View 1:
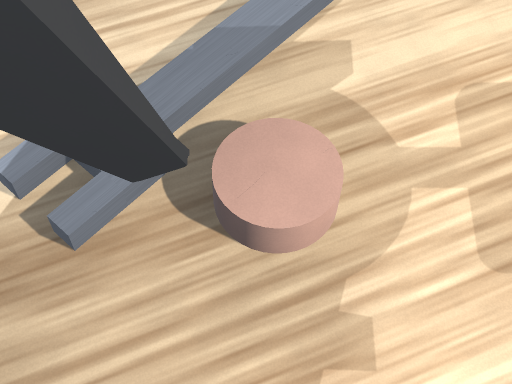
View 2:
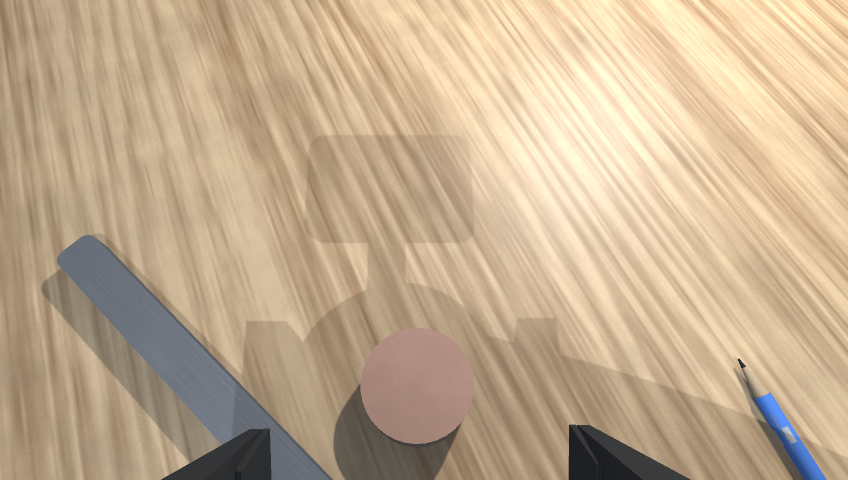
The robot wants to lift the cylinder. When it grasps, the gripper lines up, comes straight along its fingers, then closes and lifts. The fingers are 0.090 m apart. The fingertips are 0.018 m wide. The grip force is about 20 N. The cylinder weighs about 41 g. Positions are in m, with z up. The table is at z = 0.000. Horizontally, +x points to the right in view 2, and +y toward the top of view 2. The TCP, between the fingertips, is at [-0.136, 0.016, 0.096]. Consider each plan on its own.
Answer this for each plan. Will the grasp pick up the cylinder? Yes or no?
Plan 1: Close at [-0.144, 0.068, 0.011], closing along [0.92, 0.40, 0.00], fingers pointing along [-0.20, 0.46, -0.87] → Yes
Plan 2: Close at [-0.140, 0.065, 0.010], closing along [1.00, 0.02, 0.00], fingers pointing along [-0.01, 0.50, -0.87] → Yes
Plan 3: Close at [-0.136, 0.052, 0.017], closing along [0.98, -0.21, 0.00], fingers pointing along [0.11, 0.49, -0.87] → Yes
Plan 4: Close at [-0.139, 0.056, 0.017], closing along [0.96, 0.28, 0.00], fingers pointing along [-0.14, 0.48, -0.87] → Yes
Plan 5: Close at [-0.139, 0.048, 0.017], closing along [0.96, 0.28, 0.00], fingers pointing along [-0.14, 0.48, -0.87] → Yes
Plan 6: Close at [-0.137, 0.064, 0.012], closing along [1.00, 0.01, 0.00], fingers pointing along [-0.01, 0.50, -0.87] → Yes
